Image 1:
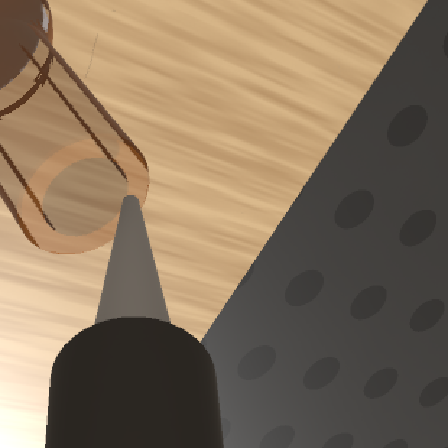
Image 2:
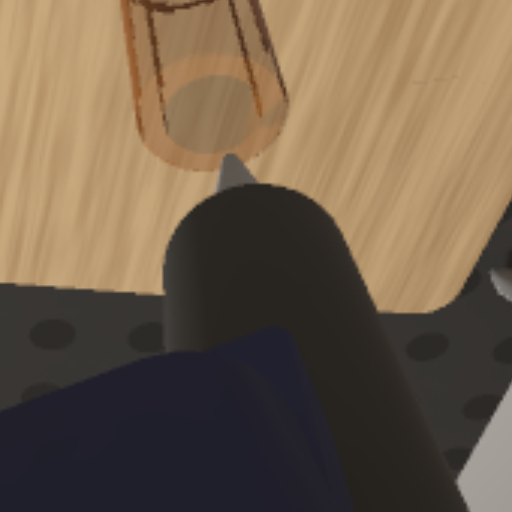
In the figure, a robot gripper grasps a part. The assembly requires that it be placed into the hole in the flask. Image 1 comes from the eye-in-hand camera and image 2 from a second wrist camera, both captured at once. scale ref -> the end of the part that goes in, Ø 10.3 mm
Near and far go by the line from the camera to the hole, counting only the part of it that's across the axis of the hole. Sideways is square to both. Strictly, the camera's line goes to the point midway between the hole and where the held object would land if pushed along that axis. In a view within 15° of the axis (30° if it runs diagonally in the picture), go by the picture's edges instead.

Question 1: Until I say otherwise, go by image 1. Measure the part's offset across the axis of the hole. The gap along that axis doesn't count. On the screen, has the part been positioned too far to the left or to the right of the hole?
It has been positioned too far to the right.
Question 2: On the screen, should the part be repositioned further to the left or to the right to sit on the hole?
It should be repositioned further to the left.
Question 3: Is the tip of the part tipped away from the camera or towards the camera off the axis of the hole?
Away
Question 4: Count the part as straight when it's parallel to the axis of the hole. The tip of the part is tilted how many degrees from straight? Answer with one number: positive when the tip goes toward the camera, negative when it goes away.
-15°
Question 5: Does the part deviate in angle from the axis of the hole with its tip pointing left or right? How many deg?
19 deg right
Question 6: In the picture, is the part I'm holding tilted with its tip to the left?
No
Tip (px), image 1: [130, 201]
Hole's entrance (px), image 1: [85, 197]
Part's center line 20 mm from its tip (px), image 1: [132, 295]
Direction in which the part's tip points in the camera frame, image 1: [-0.01, -0.53, 0.85]
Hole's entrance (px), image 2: [212, 115]
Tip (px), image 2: [230, 161]
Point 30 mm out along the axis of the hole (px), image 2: [253, 301]
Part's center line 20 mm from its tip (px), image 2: [243, 217]
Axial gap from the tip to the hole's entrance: 3.3 mm
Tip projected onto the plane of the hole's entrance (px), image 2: [226, 143]
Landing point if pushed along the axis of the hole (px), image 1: [120, 187]
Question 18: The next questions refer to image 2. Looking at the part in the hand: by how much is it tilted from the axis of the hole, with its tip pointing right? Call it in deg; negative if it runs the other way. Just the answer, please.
0
